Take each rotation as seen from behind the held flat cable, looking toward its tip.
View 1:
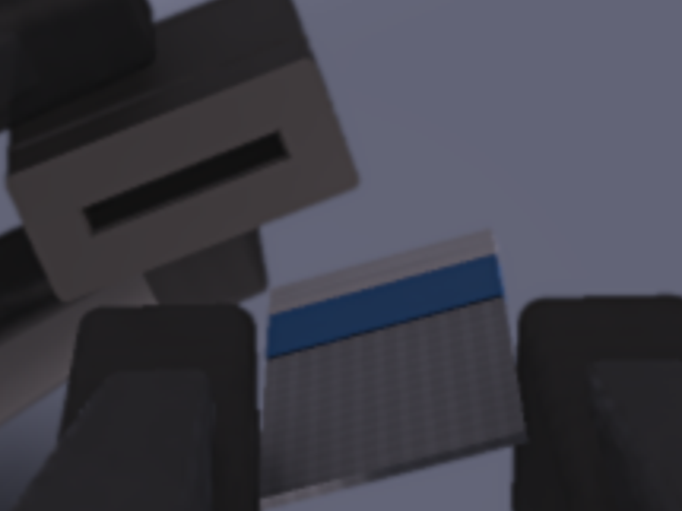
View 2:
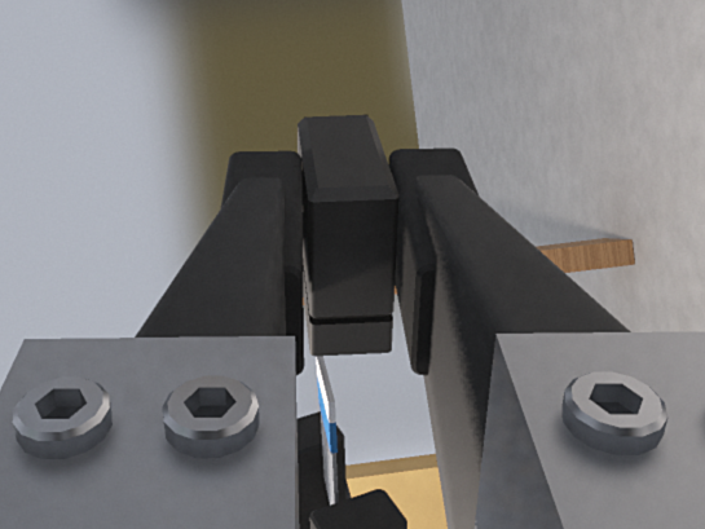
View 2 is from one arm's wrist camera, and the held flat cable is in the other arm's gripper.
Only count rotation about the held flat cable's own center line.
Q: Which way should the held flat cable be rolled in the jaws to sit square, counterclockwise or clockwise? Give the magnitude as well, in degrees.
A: Clockwise, 16.2°
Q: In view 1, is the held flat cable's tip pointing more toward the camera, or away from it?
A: Away
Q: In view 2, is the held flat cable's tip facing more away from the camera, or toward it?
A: Toward
